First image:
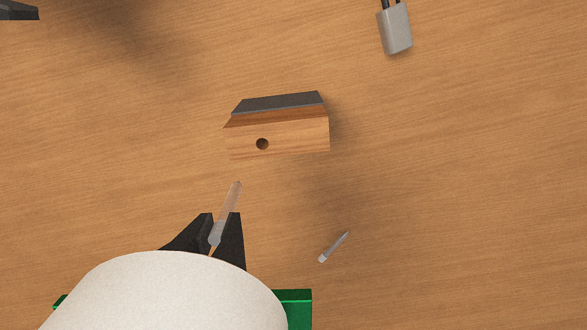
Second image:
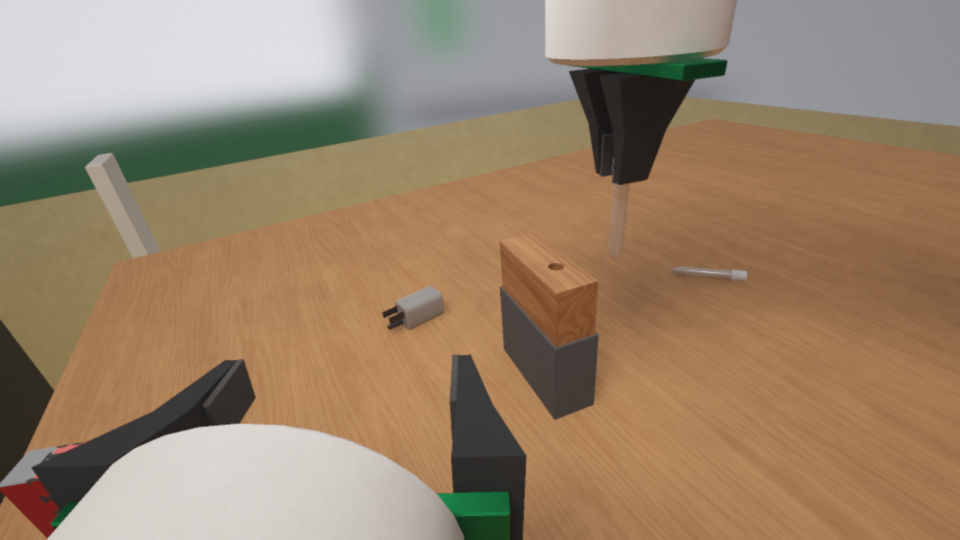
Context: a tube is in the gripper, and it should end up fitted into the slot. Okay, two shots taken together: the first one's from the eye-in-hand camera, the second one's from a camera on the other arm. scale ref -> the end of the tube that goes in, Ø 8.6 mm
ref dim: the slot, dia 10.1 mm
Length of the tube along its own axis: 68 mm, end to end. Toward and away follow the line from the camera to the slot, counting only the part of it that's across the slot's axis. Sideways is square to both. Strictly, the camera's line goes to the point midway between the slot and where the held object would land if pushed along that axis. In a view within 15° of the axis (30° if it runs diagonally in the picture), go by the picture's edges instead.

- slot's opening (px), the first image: [262, 144]
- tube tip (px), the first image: [238, 181]
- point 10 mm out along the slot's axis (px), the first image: [261, 149]
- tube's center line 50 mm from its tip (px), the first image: [224, 220]
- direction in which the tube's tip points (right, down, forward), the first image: [-0.01, -0.44, 0.90]
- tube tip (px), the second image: [615, 261]
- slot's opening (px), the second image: [556, 266]
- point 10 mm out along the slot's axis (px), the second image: [556, 252]
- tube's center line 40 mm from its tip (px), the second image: [620, 199]
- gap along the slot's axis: 7.2 mm
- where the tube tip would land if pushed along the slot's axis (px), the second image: [614, 271]
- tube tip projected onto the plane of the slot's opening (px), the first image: [240, 177]
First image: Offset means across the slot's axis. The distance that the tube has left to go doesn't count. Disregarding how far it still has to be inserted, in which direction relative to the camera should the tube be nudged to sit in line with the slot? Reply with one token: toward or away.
toward
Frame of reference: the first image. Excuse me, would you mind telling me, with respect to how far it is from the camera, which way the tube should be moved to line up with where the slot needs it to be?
Nearer the camera
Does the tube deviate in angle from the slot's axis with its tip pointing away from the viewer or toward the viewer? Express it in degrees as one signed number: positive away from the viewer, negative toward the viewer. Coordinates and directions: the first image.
0.0
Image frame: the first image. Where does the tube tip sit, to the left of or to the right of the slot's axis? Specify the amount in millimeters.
left, 8.5 mm
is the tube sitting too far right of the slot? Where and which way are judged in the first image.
no
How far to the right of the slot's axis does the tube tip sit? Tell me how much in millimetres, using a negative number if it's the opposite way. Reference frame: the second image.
36.3
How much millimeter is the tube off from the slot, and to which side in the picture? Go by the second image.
36.3 mm to the right
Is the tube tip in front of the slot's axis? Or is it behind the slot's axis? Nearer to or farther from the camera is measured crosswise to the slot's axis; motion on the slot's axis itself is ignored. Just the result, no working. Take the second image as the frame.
in front
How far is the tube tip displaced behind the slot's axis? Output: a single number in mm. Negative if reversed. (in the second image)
-3.8
